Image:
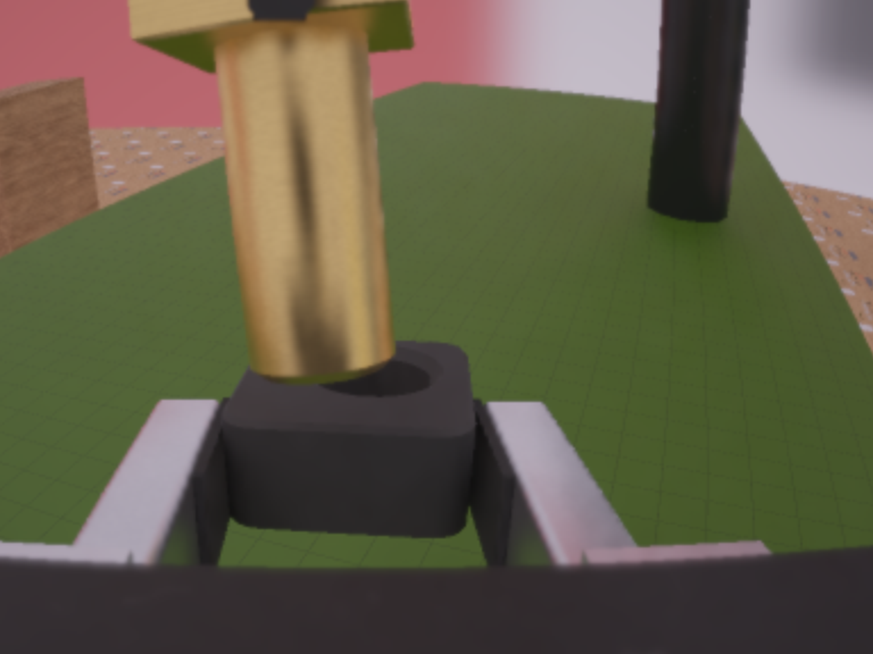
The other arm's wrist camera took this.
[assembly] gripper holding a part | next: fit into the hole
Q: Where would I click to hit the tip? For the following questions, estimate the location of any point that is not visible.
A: (323, 368)
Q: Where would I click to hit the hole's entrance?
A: (374, 368)
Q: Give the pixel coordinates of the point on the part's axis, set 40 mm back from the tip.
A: (293, 73)
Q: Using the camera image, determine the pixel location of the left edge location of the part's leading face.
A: (262, 374)
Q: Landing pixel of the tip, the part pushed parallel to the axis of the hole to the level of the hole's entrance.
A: (324, 441)
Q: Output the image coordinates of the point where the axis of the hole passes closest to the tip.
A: (375, 307)
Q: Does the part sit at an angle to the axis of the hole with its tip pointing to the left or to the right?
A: right
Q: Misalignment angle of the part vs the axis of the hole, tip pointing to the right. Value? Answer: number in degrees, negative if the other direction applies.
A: 5.9
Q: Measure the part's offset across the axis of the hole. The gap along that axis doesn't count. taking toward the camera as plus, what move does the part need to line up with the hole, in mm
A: -27.8 mm
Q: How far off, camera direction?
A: 27.8 mm too close to the camera.
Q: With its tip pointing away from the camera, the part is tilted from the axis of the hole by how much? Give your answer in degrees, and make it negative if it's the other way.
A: -8.7
